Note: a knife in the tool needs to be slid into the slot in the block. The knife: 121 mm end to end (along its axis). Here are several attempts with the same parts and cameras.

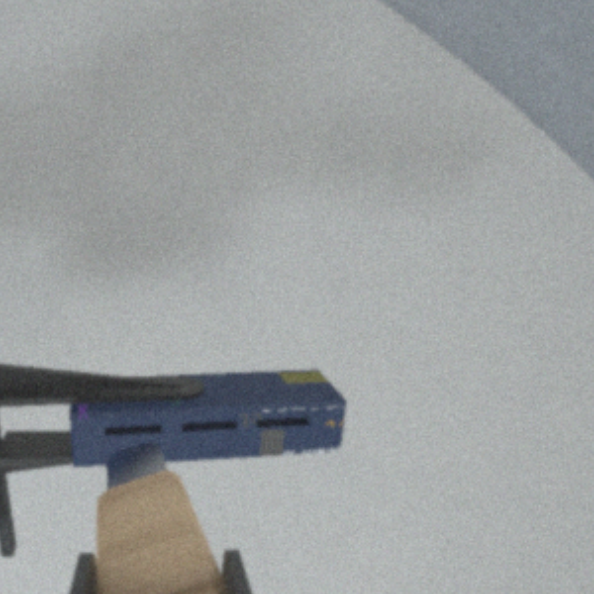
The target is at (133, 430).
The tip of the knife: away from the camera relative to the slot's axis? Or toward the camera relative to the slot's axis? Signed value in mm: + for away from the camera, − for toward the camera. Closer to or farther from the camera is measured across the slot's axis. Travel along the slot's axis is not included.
1.1
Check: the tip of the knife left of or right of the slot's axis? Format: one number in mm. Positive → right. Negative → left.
-1.6

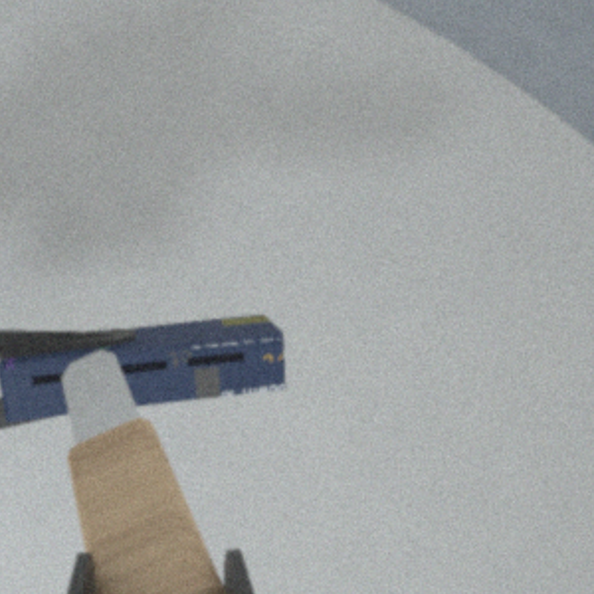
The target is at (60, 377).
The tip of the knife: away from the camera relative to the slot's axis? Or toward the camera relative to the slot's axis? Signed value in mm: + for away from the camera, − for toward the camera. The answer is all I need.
-13.7
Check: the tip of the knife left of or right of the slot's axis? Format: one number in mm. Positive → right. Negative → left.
6.4

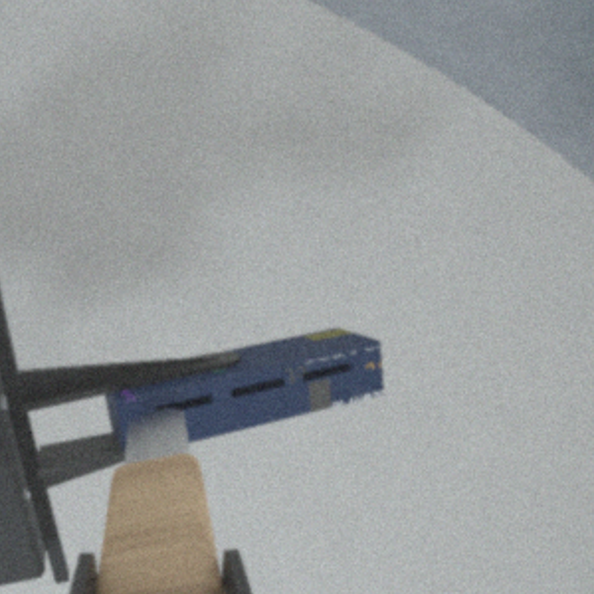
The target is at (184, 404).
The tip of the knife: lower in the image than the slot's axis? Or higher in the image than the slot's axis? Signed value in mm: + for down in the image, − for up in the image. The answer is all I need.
1.2
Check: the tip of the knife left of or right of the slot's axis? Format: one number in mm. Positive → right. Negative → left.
-10.4

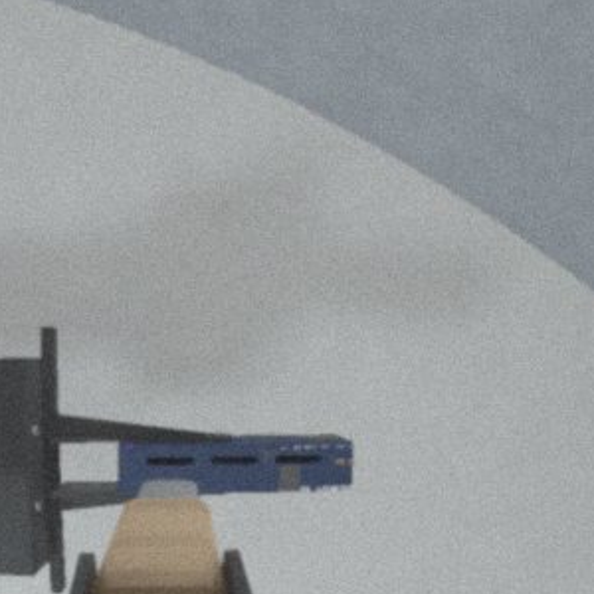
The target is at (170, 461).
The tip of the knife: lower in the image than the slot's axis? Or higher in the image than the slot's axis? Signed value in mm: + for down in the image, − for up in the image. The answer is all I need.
-0.7
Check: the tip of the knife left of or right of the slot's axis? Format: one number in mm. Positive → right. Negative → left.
0.6

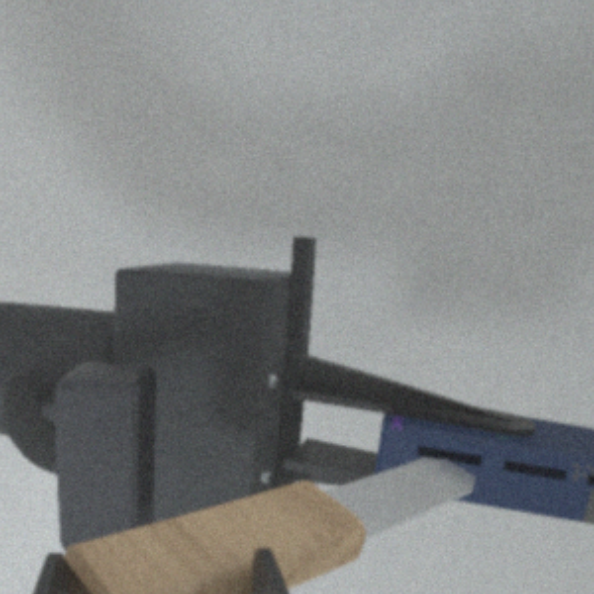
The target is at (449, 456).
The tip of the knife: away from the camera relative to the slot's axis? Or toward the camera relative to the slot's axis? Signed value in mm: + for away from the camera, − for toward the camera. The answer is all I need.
1.2
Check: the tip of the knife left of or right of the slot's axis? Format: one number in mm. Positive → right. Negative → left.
3.5

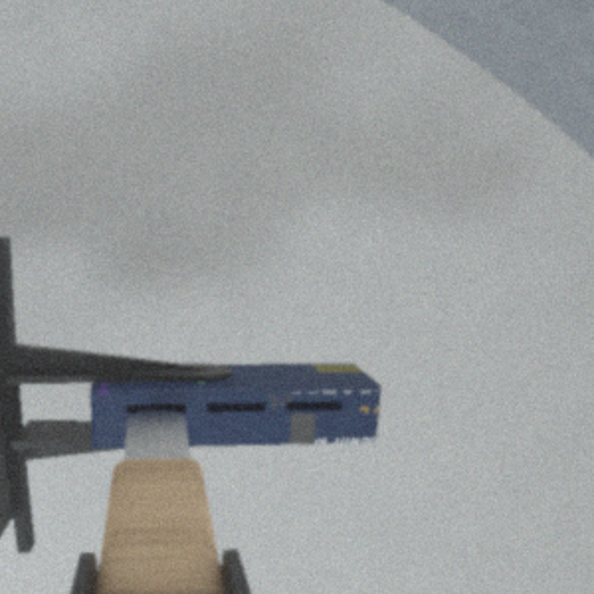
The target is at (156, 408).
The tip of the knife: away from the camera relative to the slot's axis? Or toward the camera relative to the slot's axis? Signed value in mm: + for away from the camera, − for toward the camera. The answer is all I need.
0.0
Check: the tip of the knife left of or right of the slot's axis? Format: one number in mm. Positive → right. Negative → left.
0.0

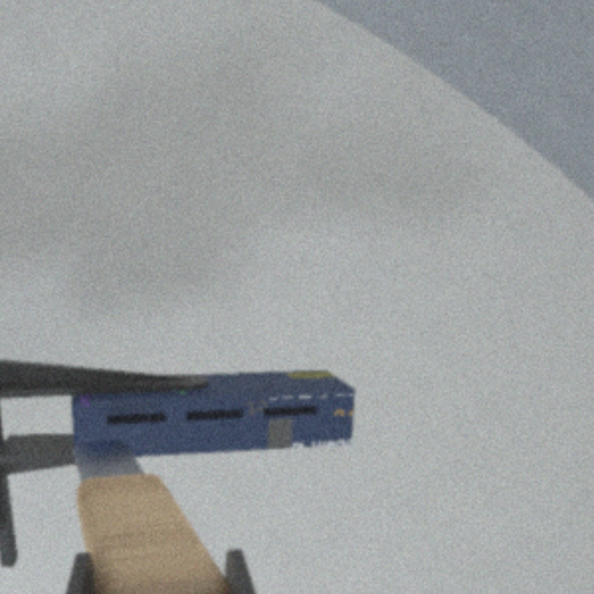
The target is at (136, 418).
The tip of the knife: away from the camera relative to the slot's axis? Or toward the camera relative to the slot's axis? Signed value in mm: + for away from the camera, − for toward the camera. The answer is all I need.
5.6
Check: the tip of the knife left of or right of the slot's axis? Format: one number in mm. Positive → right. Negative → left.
-13.6
